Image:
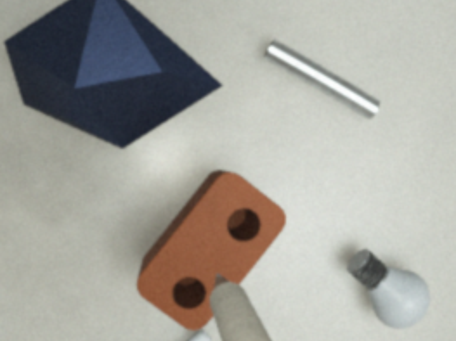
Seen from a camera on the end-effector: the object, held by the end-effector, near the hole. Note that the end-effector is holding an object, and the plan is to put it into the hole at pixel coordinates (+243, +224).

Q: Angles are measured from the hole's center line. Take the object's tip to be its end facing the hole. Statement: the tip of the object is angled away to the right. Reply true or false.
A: false
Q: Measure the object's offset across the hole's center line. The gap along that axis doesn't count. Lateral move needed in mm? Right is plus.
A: 14 mm
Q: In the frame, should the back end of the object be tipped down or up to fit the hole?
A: up
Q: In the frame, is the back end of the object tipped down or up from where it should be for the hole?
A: down
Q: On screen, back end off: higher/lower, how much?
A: Lower, 5.7°
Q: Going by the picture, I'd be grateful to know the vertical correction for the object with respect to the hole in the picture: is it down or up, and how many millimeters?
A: Up, 9 mm
